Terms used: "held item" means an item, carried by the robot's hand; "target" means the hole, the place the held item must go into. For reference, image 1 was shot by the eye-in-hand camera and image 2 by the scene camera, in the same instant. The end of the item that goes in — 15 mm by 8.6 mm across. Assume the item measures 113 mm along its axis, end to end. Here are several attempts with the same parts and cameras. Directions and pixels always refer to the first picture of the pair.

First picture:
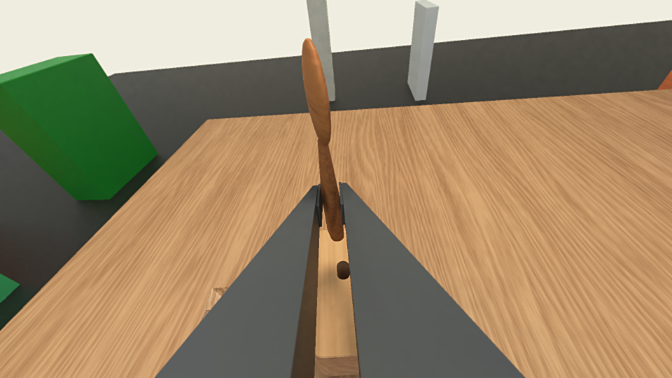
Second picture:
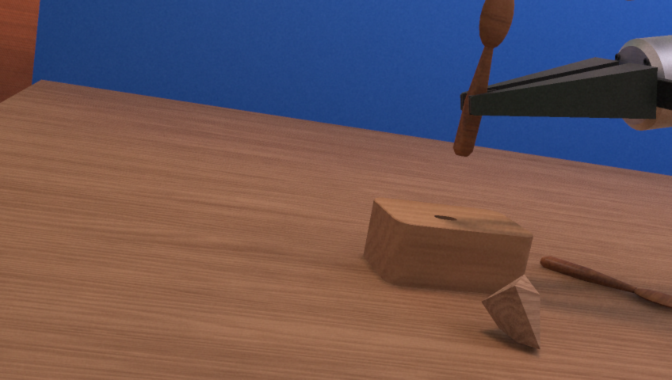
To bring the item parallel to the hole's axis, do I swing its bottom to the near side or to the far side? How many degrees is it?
Near side, 3°
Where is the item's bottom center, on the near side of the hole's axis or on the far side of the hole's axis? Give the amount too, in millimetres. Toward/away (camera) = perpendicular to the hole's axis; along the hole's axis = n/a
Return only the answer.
Near side, 1.2 mm
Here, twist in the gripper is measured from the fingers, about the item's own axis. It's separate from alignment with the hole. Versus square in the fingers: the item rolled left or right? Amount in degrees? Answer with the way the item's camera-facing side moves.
Right, 18°
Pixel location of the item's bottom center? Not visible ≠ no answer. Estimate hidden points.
(336, 235)
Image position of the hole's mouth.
(343, 270)
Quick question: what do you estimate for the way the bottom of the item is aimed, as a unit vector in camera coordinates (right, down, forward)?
[0.10, 0.71, 0.69]
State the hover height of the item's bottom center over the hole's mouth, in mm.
43.8 mm

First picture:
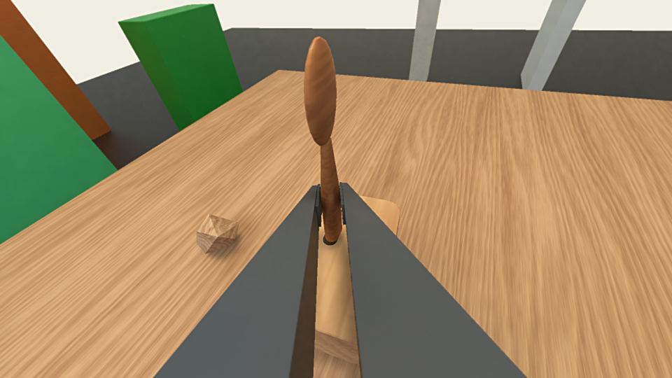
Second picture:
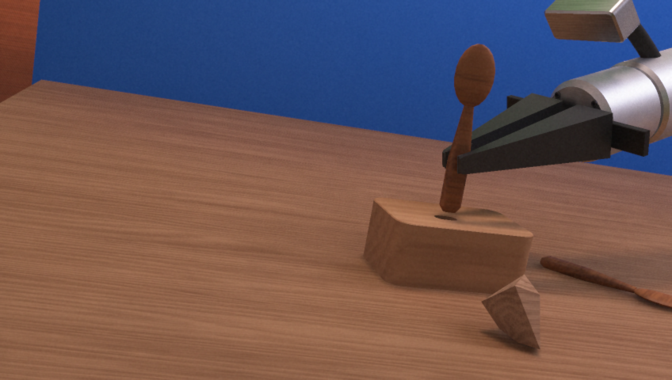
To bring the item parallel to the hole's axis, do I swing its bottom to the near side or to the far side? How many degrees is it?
0°
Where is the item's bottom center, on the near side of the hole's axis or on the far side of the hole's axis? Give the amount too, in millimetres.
Near side, 3.7 mm
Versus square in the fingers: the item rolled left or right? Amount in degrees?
Left, 24°
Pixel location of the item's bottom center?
(334, 236)
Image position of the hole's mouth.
(331, 235)
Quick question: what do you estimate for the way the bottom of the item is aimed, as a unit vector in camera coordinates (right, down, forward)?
[0.06, 0.72, 0.69]
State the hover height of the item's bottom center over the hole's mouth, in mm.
3.9 mm
